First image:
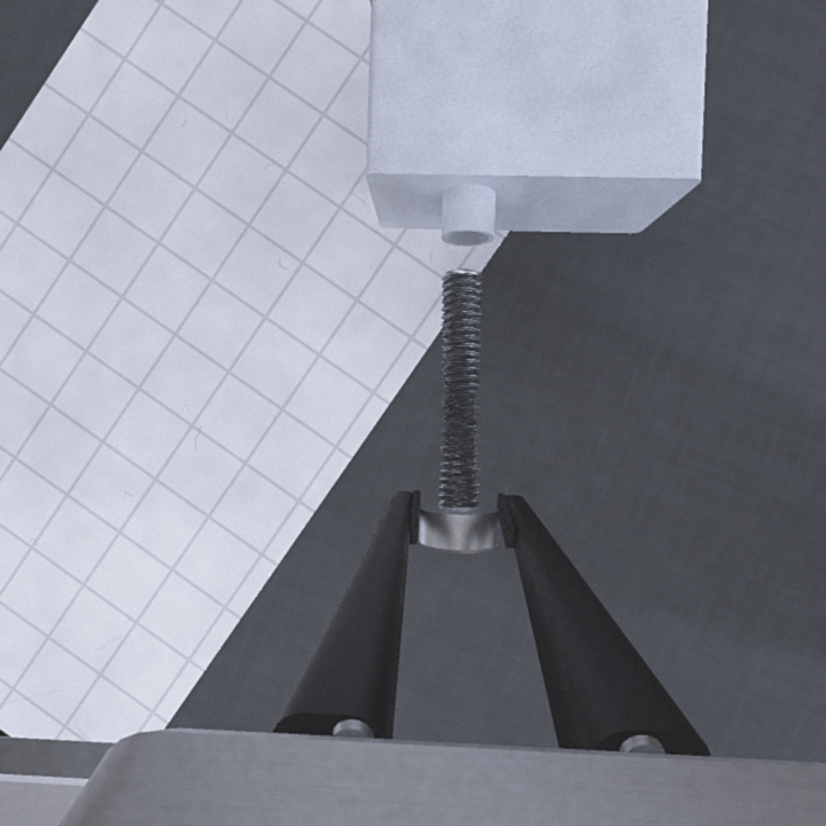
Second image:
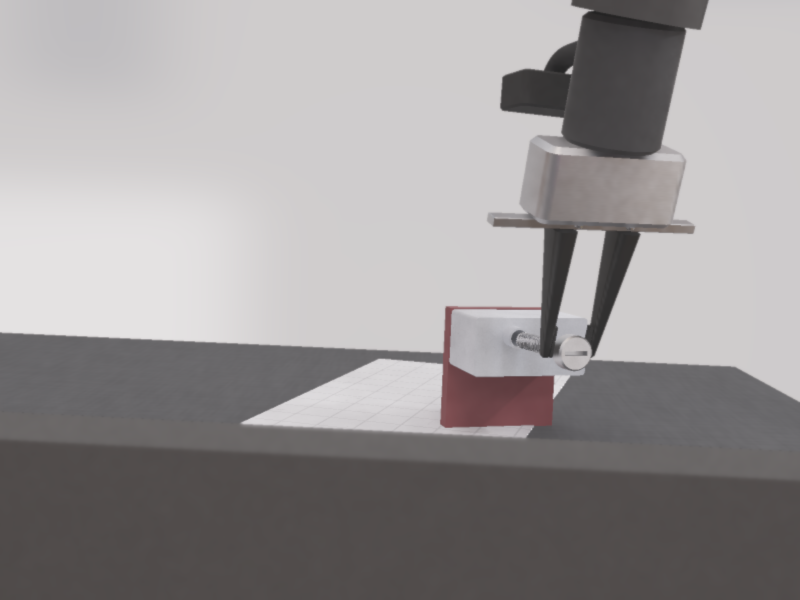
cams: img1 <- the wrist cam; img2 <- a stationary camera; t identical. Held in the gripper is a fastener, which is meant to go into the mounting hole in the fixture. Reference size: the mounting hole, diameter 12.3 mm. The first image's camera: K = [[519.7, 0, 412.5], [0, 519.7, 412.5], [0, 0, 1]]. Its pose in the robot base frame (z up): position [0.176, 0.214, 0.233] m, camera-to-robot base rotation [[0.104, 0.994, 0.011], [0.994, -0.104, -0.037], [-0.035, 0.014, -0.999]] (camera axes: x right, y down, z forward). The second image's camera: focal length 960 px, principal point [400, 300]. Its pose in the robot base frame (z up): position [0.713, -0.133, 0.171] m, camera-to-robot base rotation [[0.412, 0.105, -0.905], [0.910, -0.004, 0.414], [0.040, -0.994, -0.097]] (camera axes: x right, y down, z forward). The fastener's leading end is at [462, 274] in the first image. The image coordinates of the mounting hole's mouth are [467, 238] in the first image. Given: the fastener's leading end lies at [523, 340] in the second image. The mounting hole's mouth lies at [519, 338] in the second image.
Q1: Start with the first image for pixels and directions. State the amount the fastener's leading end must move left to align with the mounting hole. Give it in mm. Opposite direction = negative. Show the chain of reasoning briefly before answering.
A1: Leading end at [462, 274], mounting hole at [467, 238]
Gap along the axis ≈ 10.5 mm
Pushed straight in, it lands at [463, 238]
Its miss has a component of 4.3 px left
Scale that way ≈ 3.46 px/mm
Offset = 4.3 / 3.46 = 1.2 mm
Answer: -1.2

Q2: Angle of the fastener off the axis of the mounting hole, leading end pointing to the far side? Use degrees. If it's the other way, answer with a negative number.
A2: 2

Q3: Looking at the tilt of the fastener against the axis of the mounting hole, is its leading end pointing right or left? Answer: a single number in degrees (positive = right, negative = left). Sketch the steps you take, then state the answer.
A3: Leading end at [462, 274]
50 mm back along its center line: [459, 446]
If it were straight, that would be at [456, 446]
The difference has a component of 3.2 px right
At about 3.46 px/mm, that's 3.2 / 3.46 = 0.9 mm
Its tail end leans asin(0.9 / 50) = 1° that way, so its leading end points left
Answer: -1
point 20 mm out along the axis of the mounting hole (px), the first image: [465, 307]
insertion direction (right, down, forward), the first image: [0.03, -1.00, -0.02]
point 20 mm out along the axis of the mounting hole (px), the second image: [530, 342]
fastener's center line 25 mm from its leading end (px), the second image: [539, 344]
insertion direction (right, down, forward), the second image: [-0.28, -0.10, 0.95]
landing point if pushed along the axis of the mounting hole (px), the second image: [517, 338]

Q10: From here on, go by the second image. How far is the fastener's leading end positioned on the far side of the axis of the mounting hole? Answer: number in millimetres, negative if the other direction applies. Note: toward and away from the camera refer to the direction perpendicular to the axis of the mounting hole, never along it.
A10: -1.2

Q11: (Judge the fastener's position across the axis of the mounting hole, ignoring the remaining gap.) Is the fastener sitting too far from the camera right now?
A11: No
